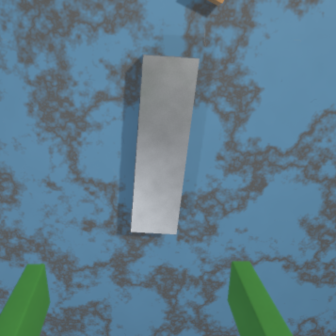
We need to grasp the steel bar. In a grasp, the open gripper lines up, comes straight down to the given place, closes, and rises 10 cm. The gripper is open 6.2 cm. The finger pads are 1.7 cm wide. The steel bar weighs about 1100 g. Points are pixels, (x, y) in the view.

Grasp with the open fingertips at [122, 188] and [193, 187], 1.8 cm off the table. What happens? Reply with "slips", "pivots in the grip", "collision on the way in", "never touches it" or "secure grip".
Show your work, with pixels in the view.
Way in: clear.
The fingers overlap it by 0.5 cm from their tips.
Width at the pads: 4.2 cm
Once gripped, the pads press on it about 5° from head-on.
Weight: about 1100 g
Center of mass: [160, 149], 3.3 cm horizontally from the middle of where it's gripped
That's more twist than the pads can resist.
Answer: pivots in the grip
